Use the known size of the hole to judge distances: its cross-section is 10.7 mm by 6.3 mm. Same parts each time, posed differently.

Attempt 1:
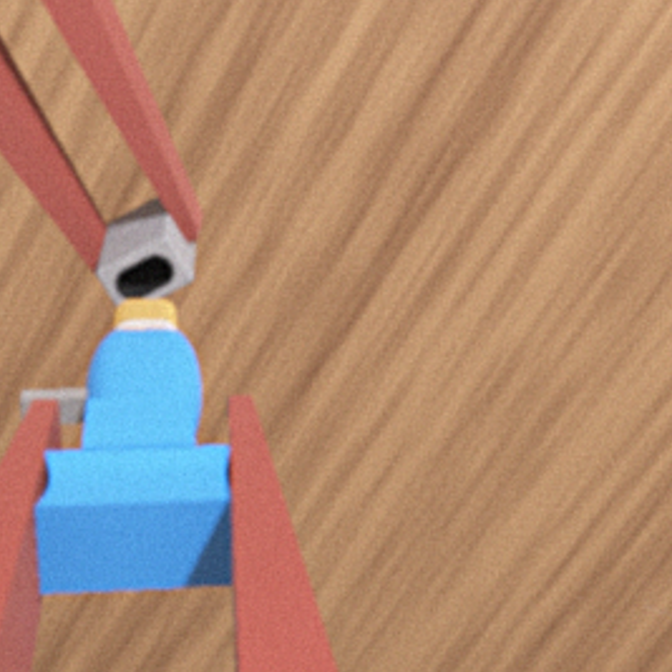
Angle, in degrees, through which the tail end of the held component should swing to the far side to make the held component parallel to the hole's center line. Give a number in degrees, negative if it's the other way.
1
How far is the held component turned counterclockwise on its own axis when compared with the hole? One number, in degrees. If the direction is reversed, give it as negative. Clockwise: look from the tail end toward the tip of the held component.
-29
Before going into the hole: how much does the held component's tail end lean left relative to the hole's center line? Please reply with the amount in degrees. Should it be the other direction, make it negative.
-3
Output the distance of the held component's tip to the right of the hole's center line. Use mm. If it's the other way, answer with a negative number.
1.0
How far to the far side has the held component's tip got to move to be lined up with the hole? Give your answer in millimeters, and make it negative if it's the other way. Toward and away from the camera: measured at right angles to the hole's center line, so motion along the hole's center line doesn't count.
1.7
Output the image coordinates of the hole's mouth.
(144,277)
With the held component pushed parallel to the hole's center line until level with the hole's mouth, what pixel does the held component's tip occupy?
(151,269)

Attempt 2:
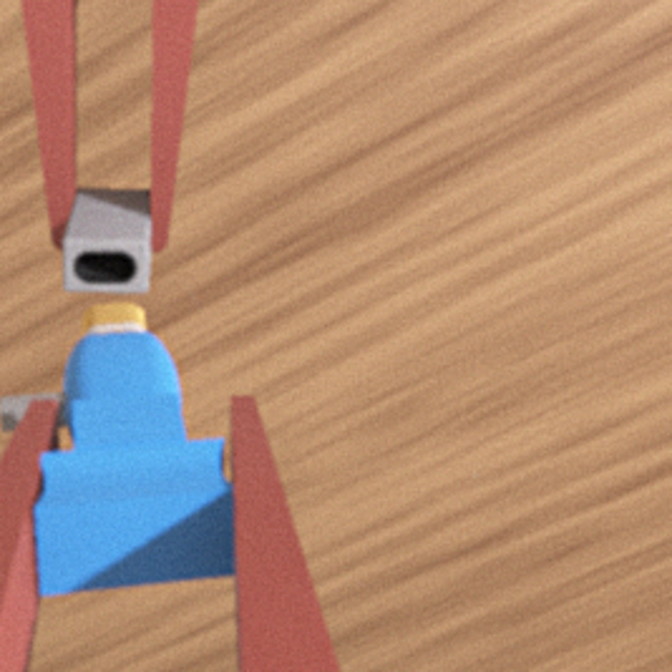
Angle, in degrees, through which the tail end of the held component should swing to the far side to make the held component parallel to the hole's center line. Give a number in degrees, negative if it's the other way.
5
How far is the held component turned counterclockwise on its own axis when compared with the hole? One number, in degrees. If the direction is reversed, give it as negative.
2
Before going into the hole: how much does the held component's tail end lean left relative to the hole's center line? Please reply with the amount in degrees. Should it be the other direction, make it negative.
-6
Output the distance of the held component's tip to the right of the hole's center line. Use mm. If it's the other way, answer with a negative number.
2.4
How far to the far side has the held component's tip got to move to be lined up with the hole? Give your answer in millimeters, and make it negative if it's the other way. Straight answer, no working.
-1.4
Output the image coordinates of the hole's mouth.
(105,267)
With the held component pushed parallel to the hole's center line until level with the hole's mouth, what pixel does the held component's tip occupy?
(118,277)

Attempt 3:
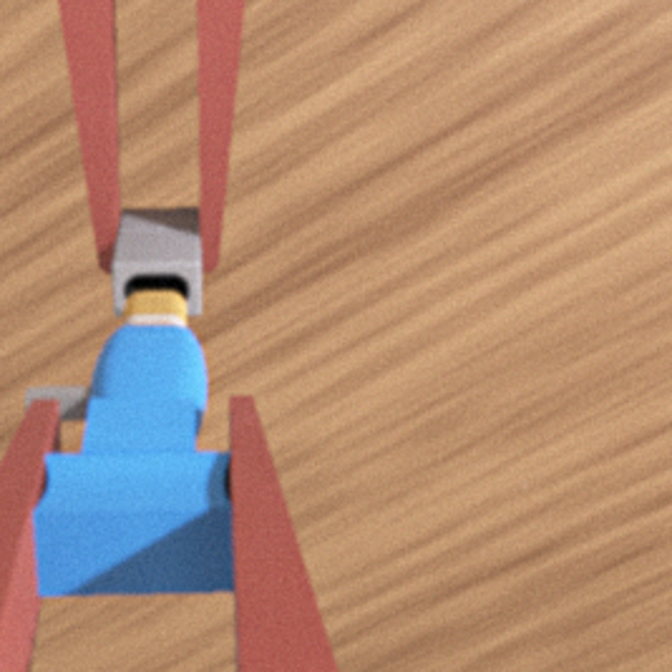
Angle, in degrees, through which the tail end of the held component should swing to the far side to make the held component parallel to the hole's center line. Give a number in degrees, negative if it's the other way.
0
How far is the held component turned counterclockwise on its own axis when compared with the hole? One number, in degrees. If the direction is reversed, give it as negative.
0
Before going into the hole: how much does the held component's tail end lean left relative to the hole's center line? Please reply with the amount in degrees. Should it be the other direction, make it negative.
0
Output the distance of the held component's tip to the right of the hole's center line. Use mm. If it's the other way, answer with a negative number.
0.0
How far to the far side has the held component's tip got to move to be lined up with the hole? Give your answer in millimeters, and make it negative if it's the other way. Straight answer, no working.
0.0
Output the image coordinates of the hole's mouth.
(156,290)
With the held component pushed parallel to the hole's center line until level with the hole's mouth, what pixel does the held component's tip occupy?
(156,290)
